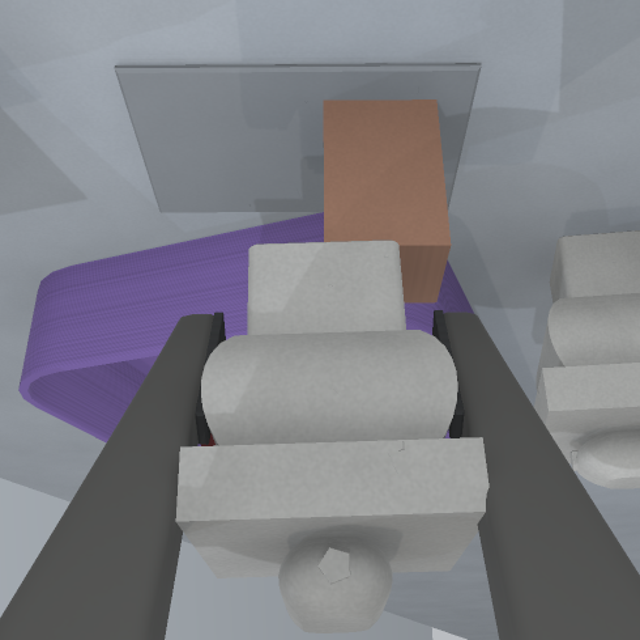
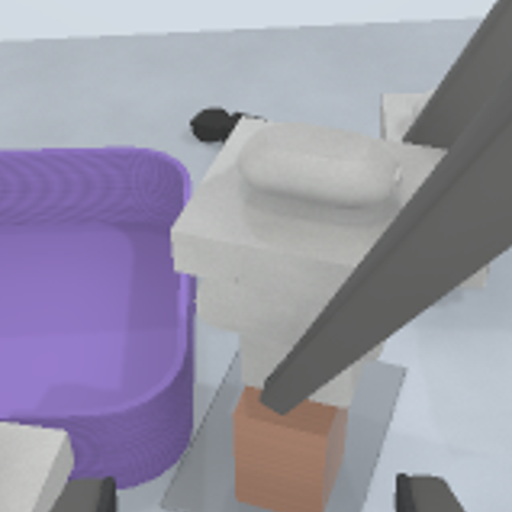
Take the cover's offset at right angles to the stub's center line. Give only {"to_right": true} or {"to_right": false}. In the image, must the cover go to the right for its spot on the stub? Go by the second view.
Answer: {"to_right": false}
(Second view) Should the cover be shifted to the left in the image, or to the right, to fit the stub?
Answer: It should be shifted to the left.
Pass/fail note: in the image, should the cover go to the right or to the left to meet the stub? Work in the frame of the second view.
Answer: To the left
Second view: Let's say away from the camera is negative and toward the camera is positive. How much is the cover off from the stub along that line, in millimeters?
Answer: -11.6 mm
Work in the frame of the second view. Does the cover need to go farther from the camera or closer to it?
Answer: Closer to the camera, by 11.6 mm.
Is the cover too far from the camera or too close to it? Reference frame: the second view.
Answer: Too far from the camera, by 11.6 mm.
